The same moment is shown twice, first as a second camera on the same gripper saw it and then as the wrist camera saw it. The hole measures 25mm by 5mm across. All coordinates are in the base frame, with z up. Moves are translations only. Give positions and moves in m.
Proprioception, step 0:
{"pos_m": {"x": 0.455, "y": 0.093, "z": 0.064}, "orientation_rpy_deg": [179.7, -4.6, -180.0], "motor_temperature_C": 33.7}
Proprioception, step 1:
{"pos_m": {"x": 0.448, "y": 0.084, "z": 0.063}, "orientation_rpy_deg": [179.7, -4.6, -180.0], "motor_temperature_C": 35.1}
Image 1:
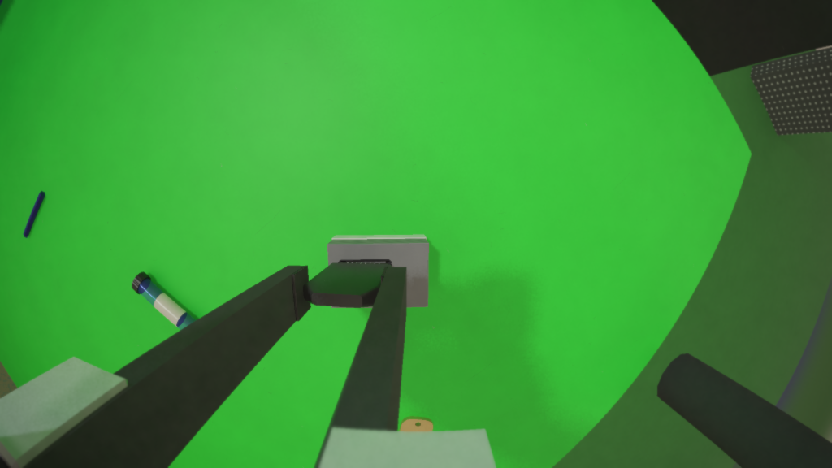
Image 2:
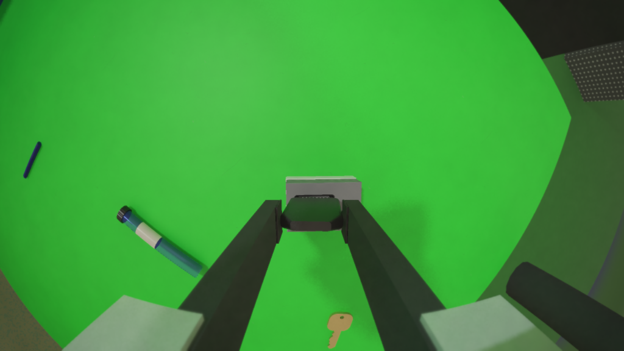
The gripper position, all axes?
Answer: {"x": 0.448, "y": 0.084, "z": 0.063}

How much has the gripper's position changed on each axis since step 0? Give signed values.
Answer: {"x": -0.007, "y": -0.009, "z": -0.001}

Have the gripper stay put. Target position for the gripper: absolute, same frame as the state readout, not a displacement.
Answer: {"x": 0.448, "y": 0.084, "z": 0.063}
